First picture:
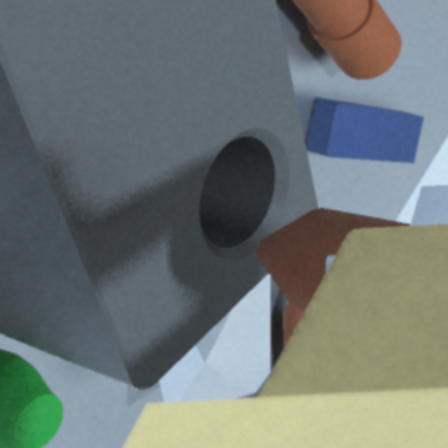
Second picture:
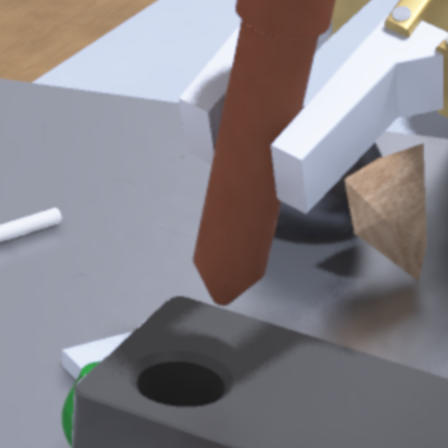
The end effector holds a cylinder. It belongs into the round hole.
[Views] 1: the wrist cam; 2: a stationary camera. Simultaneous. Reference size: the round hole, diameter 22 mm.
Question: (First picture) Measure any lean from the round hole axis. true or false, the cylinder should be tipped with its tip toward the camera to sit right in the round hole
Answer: true
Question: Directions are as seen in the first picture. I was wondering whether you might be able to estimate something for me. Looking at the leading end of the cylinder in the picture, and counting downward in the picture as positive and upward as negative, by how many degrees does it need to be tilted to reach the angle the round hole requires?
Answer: -5°
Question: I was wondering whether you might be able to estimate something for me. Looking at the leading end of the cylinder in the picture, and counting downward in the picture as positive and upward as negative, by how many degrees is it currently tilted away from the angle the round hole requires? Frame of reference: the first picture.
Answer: +5°
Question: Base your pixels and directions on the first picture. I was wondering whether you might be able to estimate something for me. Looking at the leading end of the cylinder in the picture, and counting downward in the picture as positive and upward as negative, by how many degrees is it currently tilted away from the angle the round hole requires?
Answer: +5°
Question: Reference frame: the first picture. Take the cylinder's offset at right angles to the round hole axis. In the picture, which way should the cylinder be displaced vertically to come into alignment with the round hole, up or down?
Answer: Up
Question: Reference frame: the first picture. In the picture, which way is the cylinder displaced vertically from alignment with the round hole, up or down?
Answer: Down
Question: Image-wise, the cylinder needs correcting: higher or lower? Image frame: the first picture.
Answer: Higher
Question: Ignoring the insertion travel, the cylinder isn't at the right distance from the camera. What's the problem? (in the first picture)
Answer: It's too close to the camera.
